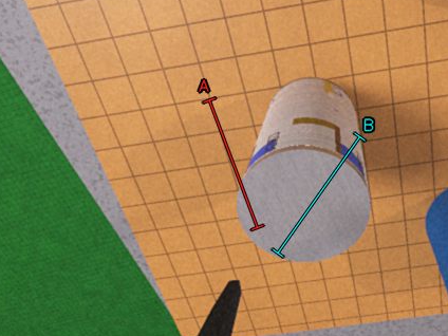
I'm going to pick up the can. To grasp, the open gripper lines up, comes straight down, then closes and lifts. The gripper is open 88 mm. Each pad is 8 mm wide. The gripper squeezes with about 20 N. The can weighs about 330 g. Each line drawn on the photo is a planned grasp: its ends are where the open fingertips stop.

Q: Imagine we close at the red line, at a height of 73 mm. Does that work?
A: No.
